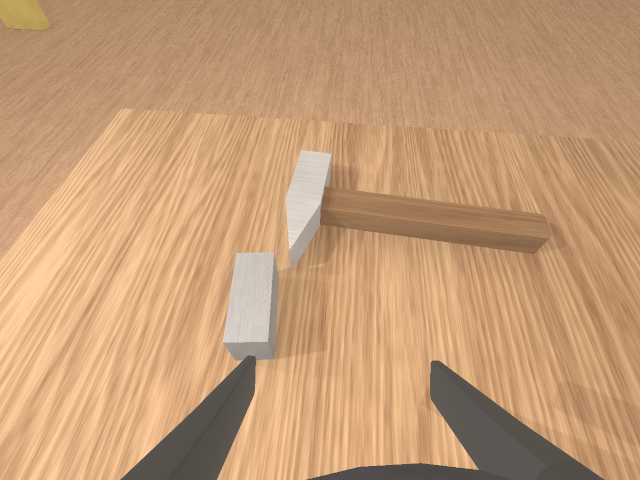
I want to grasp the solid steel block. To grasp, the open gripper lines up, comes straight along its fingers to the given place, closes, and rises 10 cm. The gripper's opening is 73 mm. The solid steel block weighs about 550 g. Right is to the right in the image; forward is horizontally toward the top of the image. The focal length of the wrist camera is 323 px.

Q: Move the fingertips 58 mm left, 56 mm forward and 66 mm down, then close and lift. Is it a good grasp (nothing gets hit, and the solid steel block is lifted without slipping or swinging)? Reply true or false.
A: true
